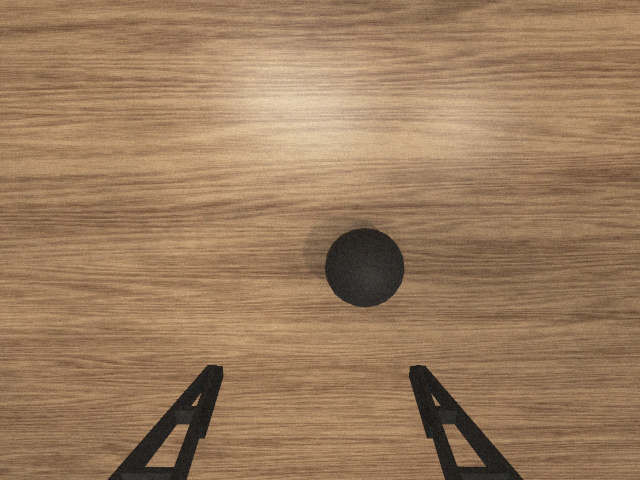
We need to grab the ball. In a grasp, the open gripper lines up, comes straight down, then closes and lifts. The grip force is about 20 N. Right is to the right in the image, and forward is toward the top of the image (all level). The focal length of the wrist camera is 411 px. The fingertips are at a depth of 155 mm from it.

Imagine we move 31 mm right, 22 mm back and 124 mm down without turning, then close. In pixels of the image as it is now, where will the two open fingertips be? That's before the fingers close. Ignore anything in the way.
(311, 269) and (415, 270)

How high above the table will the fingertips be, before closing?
33 mm

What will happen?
It's held firmly, and lifts cleanly.
